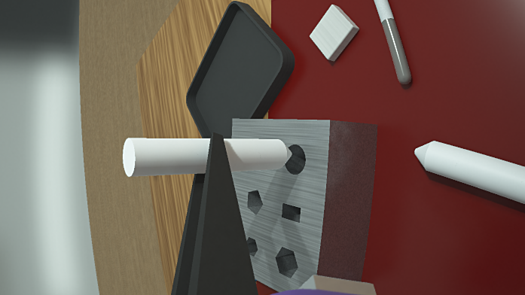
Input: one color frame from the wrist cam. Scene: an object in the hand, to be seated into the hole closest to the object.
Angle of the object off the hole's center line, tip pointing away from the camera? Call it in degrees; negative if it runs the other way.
0

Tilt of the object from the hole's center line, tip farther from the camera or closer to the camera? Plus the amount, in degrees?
0 degrees

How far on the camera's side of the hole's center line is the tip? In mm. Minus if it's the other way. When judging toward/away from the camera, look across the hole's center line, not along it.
1.0

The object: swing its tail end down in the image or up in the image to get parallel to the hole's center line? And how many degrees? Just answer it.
up, 1 degree

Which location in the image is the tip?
(289, 153)

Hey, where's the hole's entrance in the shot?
(294, 159)

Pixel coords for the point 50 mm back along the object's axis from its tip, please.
(217, 155)

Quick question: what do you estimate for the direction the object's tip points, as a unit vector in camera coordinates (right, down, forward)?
[0.86, -0.01, 0.51]

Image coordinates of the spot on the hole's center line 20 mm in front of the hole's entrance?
(269, 160)

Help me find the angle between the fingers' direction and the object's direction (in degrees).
65 degrees

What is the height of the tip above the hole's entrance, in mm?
5.0 mm

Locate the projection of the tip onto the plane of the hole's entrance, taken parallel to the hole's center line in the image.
(295, 153)
